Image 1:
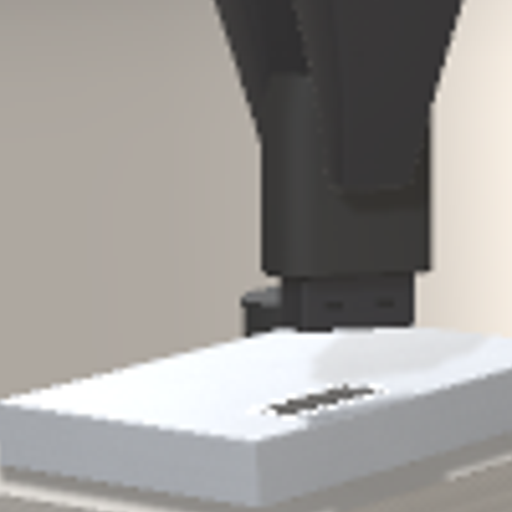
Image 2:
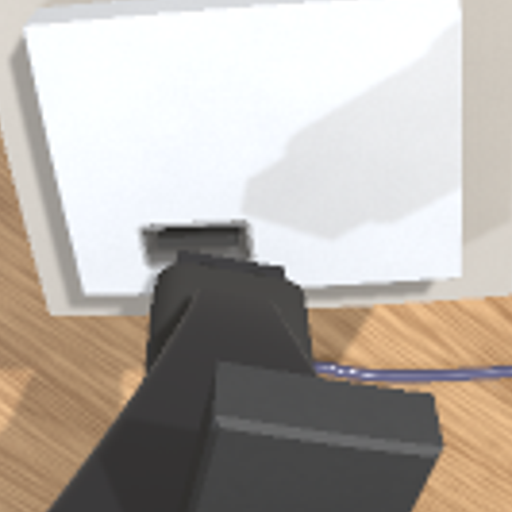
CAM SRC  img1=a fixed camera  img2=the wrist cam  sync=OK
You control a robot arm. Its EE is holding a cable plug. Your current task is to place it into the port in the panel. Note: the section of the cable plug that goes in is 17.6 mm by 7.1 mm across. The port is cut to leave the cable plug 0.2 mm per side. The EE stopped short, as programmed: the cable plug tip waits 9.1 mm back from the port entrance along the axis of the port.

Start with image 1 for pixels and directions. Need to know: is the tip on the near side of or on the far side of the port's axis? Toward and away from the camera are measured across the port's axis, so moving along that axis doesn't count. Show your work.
Image 1: tip at (347, 327), port at (319, 400)
Image 2: tip at (227, 275), port at (196, 244)
Let g be the gap along the axis, d the offset away from image 1's camera, and s the offset to the right in image 1
s ≈ 4.6 mm
In image 1 it looks 9.8 mm out along the axis: 0.98 g + 0.21 d = 9.8
In image 2 it looks 3.8 mm out along the axis: 0.57 g - 0.73 d + 0.37 s = 3.8
Solving: g = 9.1 mm, d = 4.2 mm
So: far side
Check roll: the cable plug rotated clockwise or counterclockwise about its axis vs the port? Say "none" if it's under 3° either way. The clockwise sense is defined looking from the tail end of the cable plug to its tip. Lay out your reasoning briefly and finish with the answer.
Across its tip, its midline runs from (290, 331) to (403, 324)
Matched to the port, that would run from (302, 332) to (391, 322)
So it's rolled about 18° clockwise
So: clockwise
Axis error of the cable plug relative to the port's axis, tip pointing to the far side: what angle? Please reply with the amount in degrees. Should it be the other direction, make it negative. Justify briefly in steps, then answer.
If it were straight, the cable plug would be seen about 79° from end-on
It's seen about 84° from end-on
Its tail end leans 84 - 79 = 5° to the far side, so its tip points to the near side
So: -5
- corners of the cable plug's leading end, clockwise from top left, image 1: (279, 328), (391, 321), (415, 326), (302, 333)
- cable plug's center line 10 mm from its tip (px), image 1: (347, 255)
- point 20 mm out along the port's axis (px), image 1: (309, 257)
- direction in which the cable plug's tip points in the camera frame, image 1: [0.00, 1.00, 0.07]
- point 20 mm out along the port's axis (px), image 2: (181, 316)
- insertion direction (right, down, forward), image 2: [0.06, -0.43, 0.90]
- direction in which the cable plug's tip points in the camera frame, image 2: [-0.03, -0.41, 0.91]
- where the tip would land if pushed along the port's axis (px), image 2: (232, 244)
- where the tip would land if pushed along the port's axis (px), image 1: (351, 391)
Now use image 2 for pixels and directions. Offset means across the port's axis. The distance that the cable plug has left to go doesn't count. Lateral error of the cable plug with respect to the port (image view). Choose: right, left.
Right
